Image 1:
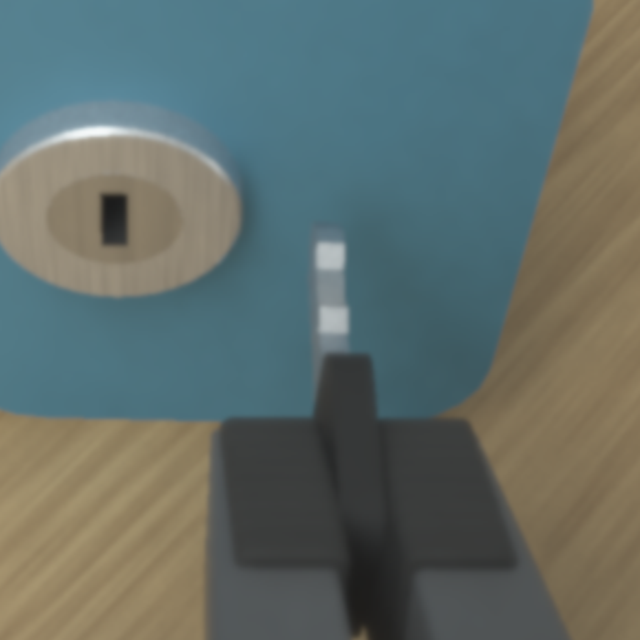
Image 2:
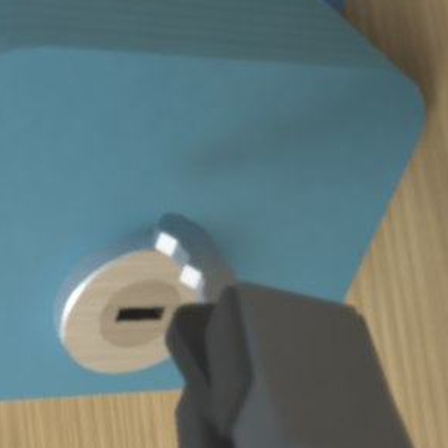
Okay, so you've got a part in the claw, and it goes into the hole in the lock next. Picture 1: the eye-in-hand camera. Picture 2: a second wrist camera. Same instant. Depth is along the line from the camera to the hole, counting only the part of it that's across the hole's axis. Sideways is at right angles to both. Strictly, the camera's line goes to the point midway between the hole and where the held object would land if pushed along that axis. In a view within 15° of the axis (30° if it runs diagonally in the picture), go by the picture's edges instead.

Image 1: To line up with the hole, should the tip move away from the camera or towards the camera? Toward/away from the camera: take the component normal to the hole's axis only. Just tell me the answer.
Away

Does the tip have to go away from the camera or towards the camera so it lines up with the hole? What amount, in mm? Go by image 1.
Away, 2.3 mm
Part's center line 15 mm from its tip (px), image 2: x=210, y=287
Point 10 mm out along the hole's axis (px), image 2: x=164, y=358
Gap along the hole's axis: 3.6 mm
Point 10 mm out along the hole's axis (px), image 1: x=110, y=298
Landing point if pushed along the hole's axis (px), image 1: x=322, y=202
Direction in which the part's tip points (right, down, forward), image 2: [-0.31, -0.58, 0.75]
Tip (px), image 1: x=324, y=230
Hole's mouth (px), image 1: x=114, y=219

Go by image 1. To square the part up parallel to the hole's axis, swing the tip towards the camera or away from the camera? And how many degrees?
Towards, 1 degree

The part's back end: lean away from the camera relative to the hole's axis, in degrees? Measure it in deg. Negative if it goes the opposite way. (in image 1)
-1
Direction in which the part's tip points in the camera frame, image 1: [0.05, -0.76, 0.64]
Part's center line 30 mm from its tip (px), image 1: x=341, y=494
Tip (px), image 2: x=168, y=220
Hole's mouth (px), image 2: x=140, y=314

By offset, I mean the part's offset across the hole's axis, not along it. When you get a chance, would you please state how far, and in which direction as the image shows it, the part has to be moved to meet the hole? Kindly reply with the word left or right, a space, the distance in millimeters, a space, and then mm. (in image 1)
left 20.6 mm

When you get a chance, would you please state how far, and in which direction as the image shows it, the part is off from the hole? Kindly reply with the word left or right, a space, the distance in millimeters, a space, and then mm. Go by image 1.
right 20.6 mm
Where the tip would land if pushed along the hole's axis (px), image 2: x=159, y=206
